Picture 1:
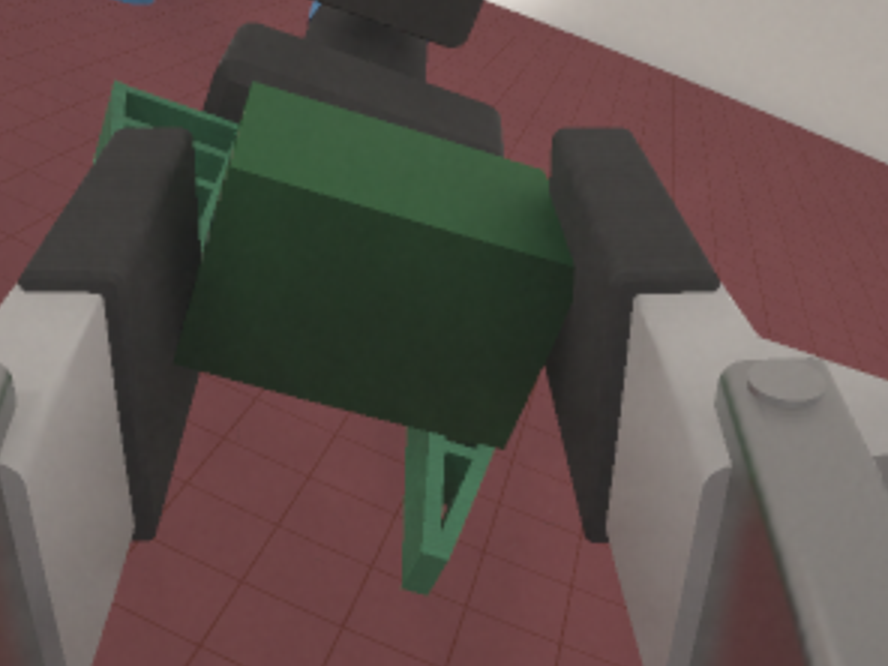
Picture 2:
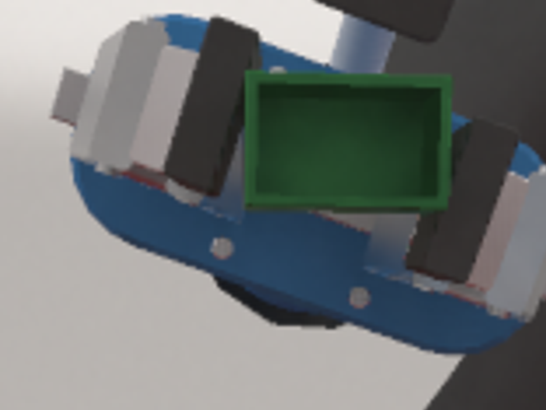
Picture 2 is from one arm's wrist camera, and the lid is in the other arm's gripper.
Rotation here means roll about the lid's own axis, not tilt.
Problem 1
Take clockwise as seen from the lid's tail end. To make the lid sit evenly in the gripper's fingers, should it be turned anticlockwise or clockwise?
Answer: Anticlockwise
